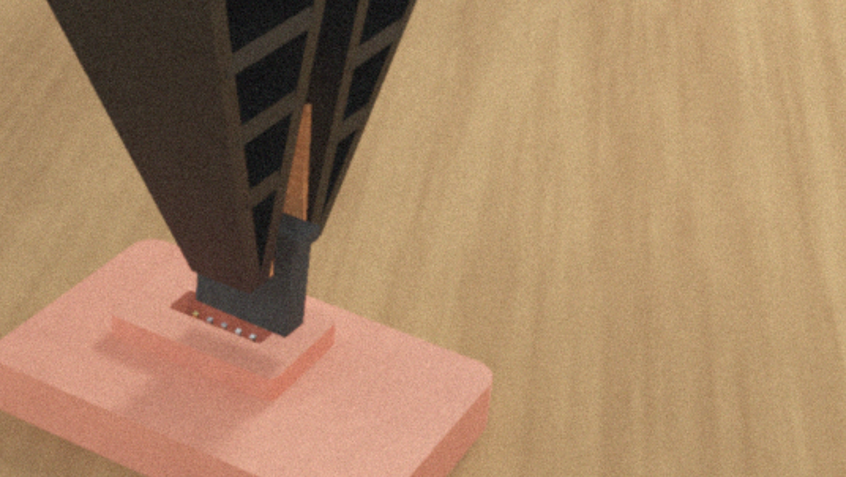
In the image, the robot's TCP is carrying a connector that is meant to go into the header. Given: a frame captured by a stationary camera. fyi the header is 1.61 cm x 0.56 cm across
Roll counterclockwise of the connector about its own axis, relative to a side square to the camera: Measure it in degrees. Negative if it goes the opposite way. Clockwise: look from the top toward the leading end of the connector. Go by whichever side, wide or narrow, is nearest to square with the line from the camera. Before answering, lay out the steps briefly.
Across its leading end, its midline runs from (204, 293) to (295, 331)
Square to the camera, that would run from (194, 308) to (303, 316)
So it's rolled about 31° clockwise
Answer: -31
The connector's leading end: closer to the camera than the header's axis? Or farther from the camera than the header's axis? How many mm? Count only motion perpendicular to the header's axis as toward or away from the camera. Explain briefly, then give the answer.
Leading end at (249, 312), header at (224, 316)
Gap along the axis ≈ 4.2 mm
Pushed straight in, it lands at (248, 336)
Its miss has a component of 19.7 px closer to the camera
Scale that way ≈ 4.06 px/mm
Offset = 19.7 / 4.06 = 4.9 mm
Answer: Closer, 4.9 mm
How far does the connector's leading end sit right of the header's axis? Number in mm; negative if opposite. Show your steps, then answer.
Leading end at (249, 312), header at (224, 316)
Gap along the axis ≈ 4.2 mm
Pushed straight in, it lands at (248, 336)
Its miss has a component of 24.8 px right
Scale that way ≈ 6.97 px/mm
Offset = 24.8 / 6.97 = 3.6 mm
Answer: 3.6
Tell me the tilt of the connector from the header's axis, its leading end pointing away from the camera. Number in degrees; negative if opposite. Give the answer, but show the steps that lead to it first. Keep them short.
If it were straight, the connector would be seen about 55° from end-on
It's seen about 56° from end-on
Its top leans 56 - 55 = 1° farther from the camera, so its leading end points closer to the camera
Answer: -1
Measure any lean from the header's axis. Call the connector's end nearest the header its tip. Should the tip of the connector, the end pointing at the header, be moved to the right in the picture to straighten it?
Yes
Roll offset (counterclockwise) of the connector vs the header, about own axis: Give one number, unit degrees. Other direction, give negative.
0
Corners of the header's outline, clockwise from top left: (167, 307), (189, 289), (281, 325), (260, 344)
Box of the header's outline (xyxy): [167, 289, 281, 344]
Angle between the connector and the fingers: 3°
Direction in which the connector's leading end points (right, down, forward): [-0.12, 0.85, 0.51]
